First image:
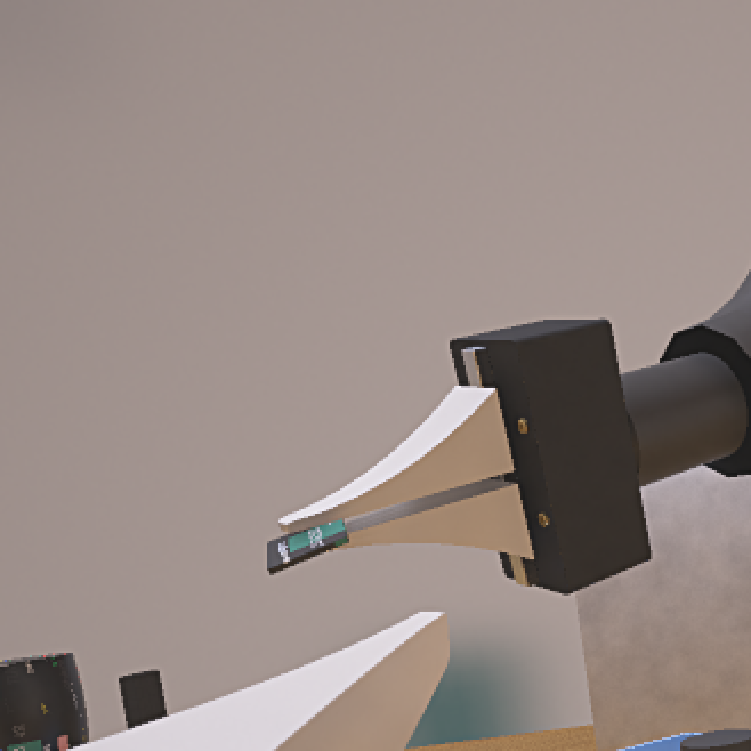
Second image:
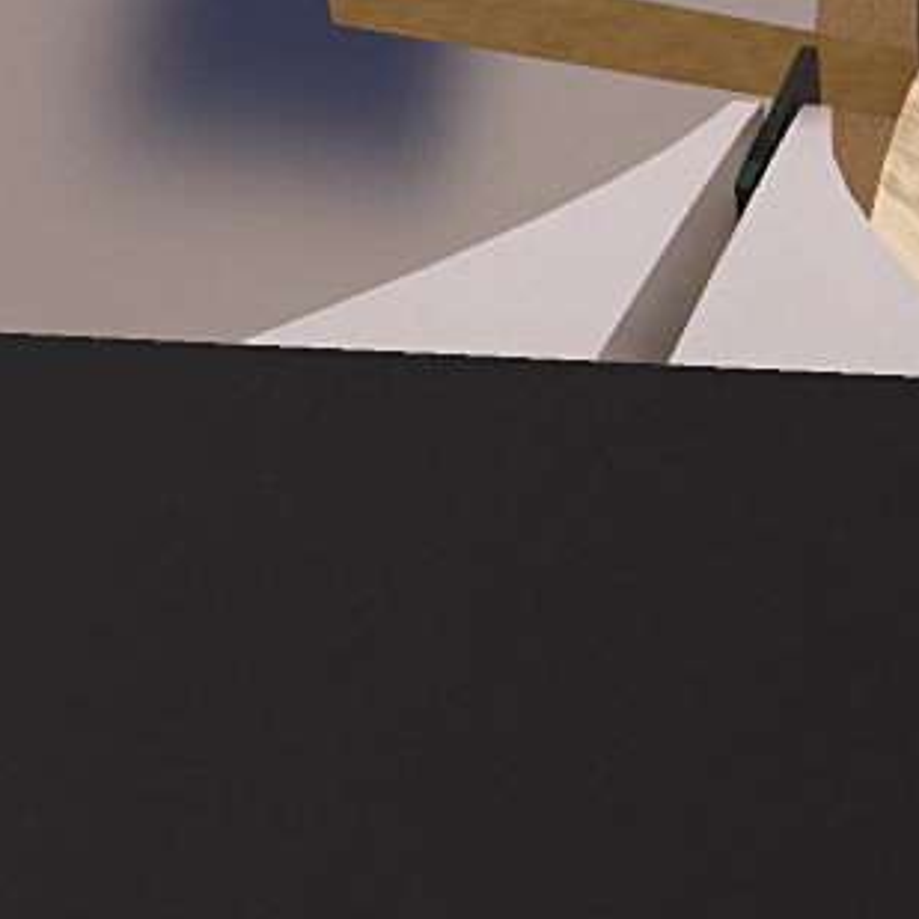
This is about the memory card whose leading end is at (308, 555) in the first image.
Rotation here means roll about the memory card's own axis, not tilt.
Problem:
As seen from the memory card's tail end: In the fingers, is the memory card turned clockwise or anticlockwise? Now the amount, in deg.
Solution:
10.5 degrees clockwise

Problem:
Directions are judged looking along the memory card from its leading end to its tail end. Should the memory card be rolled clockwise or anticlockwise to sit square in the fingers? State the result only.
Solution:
Clockwise

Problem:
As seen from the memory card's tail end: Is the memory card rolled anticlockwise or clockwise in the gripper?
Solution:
Clockwise

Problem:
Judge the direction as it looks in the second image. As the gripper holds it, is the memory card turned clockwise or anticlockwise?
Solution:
Clockwise
